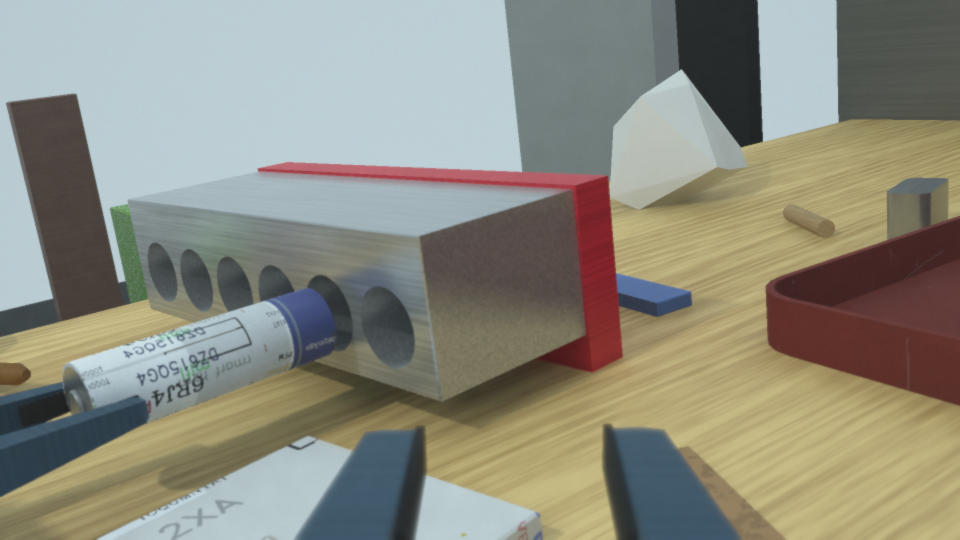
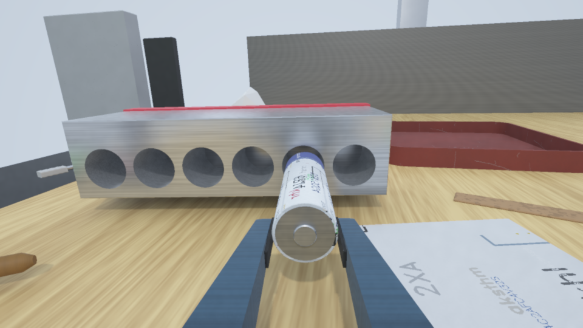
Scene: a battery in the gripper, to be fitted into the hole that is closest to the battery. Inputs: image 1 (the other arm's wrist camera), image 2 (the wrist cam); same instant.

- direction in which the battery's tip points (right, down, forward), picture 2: [0.03, -0.28, 0.96]
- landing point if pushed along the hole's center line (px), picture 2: [304, 167]
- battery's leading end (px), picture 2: [304, 170]
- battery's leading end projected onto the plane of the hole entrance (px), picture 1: [330, 316]
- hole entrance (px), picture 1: [328, 313]
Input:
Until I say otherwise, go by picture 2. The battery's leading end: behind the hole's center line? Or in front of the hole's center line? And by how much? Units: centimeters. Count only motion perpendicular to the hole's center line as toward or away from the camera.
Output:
0.1 cm behind
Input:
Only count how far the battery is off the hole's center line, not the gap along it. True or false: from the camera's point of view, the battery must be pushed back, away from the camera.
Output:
False
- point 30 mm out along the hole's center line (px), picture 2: [303, 184]
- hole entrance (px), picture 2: [303, 166]
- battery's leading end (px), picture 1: [316, 321]
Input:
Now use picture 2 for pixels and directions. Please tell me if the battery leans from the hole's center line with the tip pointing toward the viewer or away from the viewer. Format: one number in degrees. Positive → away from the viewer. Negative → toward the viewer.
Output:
0
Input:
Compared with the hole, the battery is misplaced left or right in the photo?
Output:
Right
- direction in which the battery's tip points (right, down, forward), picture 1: [0.72, -0.25, 0.65]
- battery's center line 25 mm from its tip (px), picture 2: [304, 186]
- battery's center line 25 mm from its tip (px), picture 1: [241, 347]
